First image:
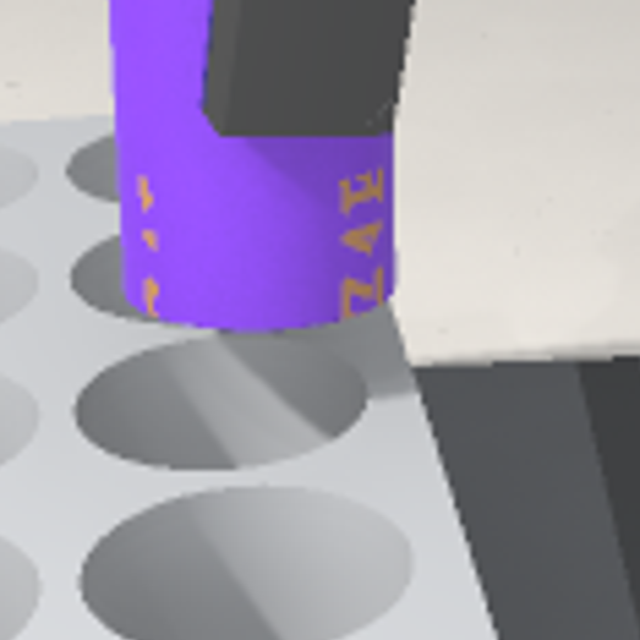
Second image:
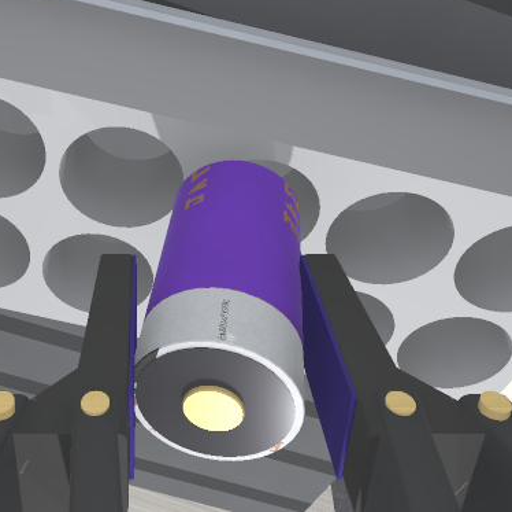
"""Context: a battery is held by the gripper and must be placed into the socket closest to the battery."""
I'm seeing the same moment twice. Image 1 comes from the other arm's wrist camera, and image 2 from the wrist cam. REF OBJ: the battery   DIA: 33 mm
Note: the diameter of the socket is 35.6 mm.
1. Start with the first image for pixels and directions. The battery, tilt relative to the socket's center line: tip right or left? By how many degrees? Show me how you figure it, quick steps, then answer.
Tip at (260, 289)
10 mm back along its center line: (258, 209)
If it were straight, that would be at (255, 213)
The difference has a component of 2.9 px right
At about 8.33 px/mm, that's 2.9 / 8.33 = 0.3 mm
Its rear end leans asin(0.3 / 10) = 2° that way, so its tip points left
Answer: 2° left

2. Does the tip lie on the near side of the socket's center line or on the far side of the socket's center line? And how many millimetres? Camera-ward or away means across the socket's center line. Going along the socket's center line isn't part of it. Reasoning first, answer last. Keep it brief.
The first image: tip at (260, 289), socket at (221, 399)
The second image: tip at (236, 212), socket at (256, 210)
Let g be the gap along the axis, d the offset away from the first image's camera, and s the offset to the right in the first image
s ≈ 5.7 mm
In the first image it looks 13.1 mm out along the axis: 0.89 g + 0.45 d - 0.01 s = 13.1
In the second image it looks -5.3 mm across the axis (right is positive): -0.92 d + 0.4 s = -5.3
Solving: g = 10.6 mm, d = 8.2 mm
Answer: 8.2 mm to the far side

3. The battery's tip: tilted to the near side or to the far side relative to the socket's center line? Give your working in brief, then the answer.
If it were straight, the battery would be seen about 66° from end-on
It's seen about 72° from end-on
Its rear end leans 72 - 66 = 6° to the far side, so its tip points to the near side
Answer: Near side
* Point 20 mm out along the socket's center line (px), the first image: (210, 247)
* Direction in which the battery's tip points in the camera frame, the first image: [0.00, 0.92, 0.39]
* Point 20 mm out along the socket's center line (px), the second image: (260, 260)
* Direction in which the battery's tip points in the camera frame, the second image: [0.19, -0.50, 0.85]
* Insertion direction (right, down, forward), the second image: [0.09, -0.56, 0.83]
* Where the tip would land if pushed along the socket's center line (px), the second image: (235, 188)
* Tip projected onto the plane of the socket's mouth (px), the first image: (265, 366)
